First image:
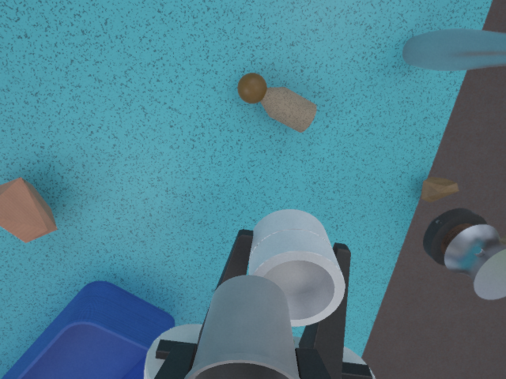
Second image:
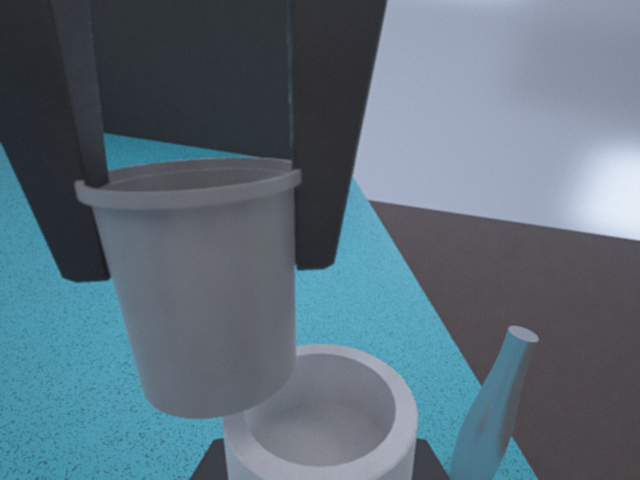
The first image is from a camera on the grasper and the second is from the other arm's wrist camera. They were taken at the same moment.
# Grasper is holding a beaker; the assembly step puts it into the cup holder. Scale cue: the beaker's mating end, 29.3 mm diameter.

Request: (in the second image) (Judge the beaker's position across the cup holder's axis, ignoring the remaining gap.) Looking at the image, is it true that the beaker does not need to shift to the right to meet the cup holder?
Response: No
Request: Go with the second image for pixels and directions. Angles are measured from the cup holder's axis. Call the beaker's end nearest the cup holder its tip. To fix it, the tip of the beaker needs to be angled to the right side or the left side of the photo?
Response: It needs to be angled to the left side.
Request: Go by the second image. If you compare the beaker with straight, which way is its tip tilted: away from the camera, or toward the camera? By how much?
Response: Toward the camera, 2 degrees
